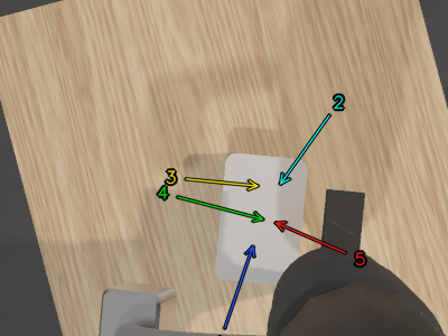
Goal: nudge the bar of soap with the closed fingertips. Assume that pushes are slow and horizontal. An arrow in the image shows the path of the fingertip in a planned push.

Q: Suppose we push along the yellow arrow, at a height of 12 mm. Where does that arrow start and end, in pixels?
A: From [185, 179] to [257, 186]

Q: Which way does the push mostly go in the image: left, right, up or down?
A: right

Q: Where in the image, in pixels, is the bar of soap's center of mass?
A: [261, 217]

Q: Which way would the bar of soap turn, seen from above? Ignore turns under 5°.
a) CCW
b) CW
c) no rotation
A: b
